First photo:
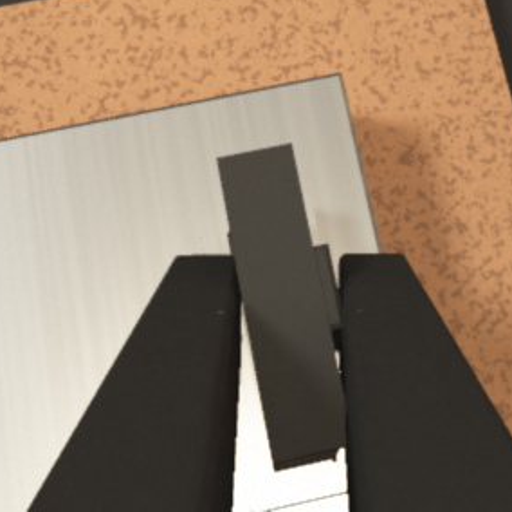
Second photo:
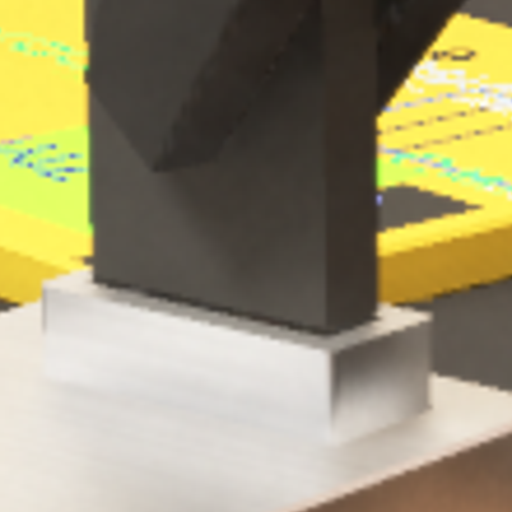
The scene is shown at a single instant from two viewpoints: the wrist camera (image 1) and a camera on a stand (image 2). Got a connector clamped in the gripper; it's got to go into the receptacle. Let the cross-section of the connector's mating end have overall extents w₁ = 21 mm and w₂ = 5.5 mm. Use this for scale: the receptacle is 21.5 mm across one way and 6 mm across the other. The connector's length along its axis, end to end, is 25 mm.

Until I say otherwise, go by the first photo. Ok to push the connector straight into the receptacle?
Yes. It's lined up and straight, so slide it straight in.
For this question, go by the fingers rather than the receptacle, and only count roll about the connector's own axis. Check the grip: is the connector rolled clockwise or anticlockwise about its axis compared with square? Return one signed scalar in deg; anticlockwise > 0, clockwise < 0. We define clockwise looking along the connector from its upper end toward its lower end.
11
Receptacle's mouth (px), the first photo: (280, 343)
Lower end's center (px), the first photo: (280, 343)
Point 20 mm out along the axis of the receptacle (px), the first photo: (282, 306)
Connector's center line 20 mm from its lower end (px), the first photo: (282, 306)
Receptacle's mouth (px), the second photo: (234, 300)
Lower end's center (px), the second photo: (234, 297)
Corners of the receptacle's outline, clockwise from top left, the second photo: (86, 282), (144, 263), (385, 317), (327, 338)
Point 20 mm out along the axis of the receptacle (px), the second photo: (228, 10)
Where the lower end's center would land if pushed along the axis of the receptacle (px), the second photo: (234, 300)
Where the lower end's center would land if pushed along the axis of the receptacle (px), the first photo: (280, 343)
